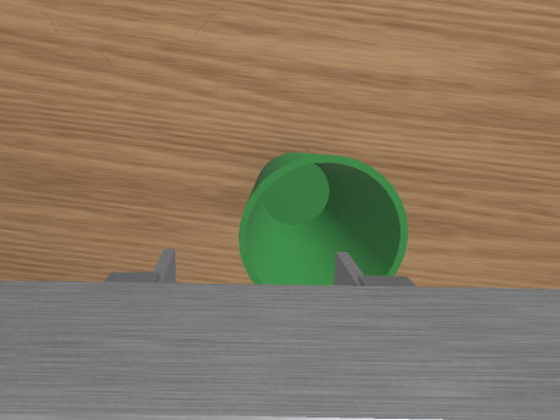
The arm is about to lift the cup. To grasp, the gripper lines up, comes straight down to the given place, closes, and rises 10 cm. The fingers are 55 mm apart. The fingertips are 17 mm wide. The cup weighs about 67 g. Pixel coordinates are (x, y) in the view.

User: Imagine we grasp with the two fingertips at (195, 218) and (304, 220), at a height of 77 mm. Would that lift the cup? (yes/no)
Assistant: yes
